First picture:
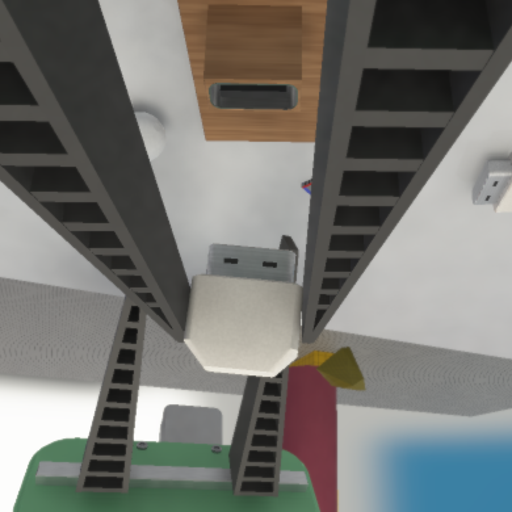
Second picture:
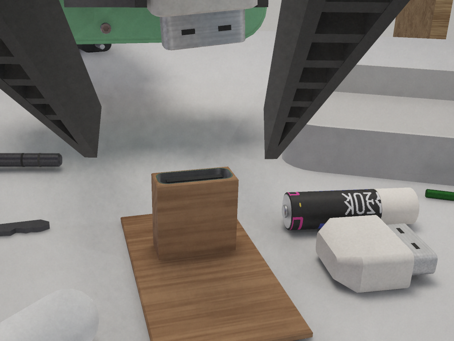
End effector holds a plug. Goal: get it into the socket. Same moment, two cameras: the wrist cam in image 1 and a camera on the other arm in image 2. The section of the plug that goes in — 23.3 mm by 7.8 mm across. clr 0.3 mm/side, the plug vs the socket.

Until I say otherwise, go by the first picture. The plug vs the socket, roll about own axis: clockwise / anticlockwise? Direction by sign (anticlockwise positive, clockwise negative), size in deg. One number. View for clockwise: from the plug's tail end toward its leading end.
0

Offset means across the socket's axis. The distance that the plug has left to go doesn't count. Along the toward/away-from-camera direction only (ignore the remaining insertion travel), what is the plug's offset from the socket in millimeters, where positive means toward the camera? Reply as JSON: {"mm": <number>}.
{"mm": -8.2}

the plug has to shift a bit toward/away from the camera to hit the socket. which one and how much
toward, 8.2 mm

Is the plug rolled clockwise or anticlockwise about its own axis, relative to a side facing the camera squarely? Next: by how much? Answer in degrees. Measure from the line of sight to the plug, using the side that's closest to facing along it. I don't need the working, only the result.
Anticlockwise, 6°

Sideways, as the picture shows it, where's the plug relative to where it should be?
Too far right

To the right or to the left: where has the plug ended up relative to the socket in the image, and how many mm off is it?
To the right, 1.0 mm

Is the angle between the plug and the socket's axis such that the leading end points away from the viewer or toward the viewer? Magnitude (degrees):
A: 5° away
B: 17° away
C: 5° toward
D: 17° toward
C

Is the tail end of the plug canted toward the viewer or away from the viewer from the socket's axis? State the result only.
Away

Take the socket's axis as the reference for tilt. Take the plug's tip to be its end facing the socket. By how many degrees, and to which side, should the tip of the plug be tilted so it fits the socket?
5° to the left

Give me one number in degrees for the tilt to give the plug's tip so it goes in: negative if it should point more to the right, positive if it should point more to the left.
+5°
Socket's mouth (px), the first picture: (253, 96)
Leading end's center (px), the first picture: (253, 252)
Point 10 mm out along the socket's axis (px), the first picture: (252, 126)
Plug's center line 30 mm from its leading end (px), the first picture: (240, 360)
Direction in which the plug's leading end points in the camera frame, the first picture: [0.09, -0.98, 0.20]
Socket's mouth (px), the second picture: (194, 175)
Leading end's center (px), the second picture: (203, 42)
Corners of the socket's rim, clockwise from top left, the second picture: (156, 174), (225, 167), (233, 177), (160, 184)
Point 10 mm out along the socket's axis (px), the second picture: (194, 147)
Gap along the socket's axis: 44.2 mm
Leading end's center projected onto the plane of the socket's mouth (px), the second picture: (202, 185)
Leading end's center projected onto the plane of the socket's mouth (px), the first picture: (256, 118)
